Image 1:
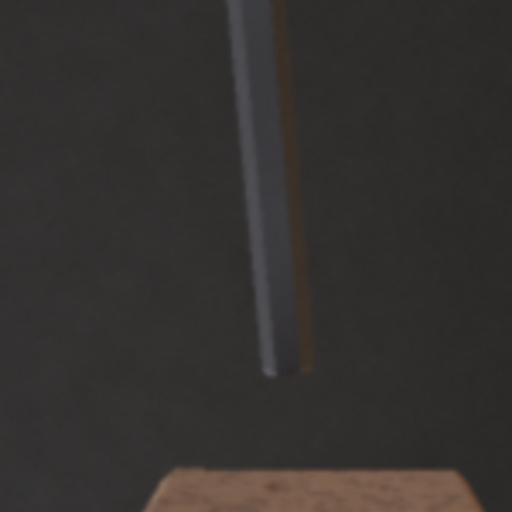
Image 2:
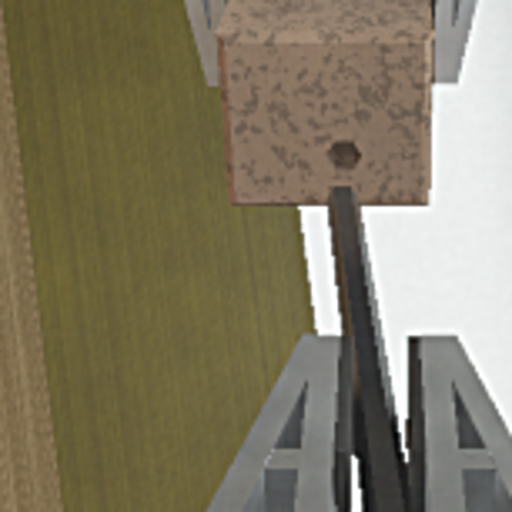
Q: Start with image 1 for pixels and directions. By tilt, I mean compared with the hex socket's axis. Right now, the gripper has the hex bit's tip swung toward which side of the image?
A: Right
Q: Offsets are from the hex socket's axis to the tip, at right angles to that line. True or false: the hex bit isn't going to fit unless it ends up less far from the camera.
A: True
